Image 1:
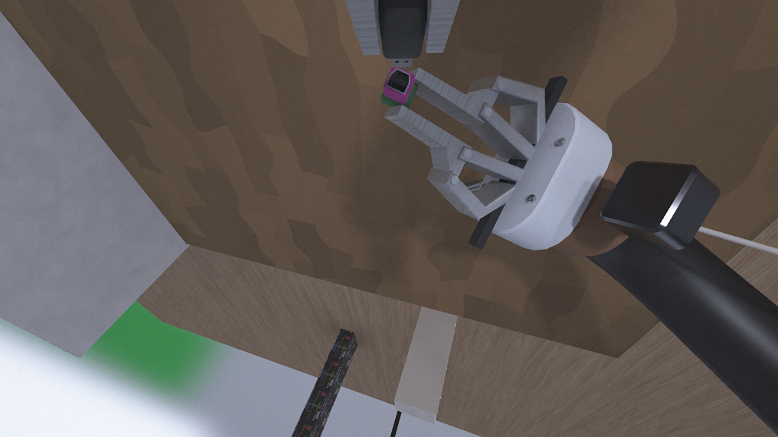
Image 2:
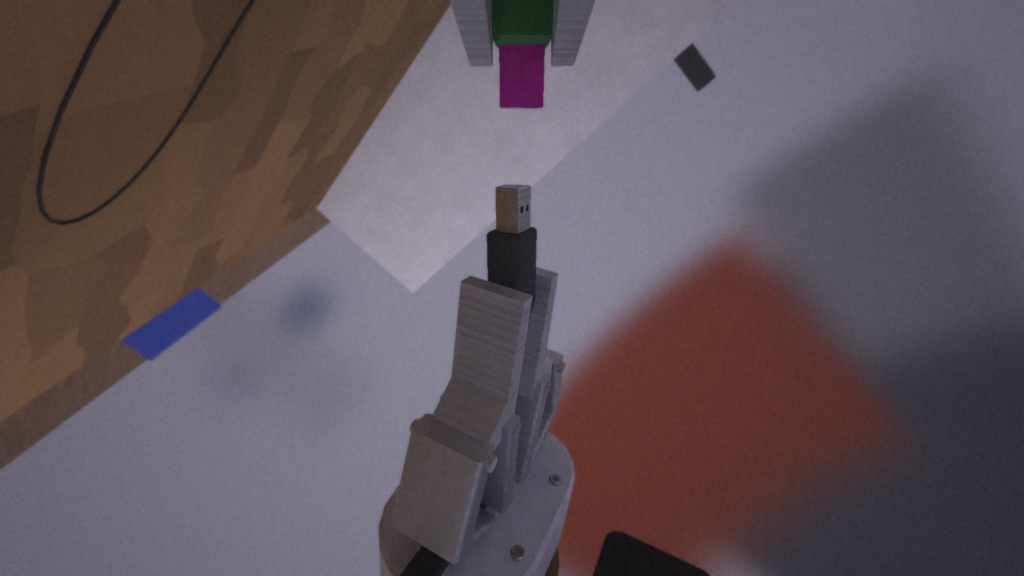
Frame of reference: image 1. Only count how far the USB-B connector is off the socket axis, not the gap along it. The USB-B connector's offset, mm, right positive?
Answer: 1.0 mm
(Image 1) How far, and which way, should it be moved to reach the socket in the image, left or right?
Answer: 1.0 mm left
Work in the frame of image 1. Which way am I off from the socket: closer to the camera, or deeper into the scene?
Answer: Deeper into the scene.
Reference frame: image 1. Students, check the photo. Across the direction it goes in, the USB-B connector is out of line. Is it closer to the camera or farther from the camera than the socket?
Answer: Farther
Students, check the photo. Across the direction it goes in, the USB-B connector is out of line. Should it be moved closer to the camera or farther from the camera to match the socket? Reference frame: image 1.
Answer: Closer
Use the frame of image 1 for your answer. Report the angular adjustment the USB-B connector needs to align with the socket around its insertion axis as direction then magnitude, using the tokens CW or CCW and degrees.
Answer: CW 26
